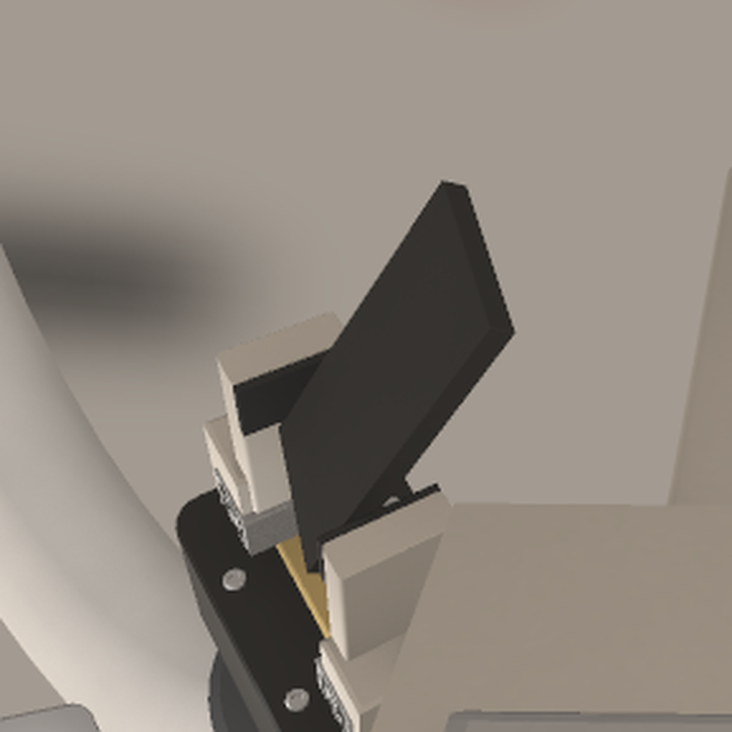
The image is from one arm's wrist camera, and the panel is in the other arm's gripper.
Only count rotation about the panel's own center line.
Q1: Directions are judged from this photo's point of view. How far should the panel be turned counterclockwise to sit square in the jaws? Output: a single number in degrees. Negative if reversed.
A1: 15

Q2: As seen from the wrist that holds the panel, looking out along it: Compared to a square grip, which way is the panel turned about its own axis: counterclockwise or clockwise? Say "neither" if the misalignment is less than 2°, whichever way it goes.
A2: Counterclockwise
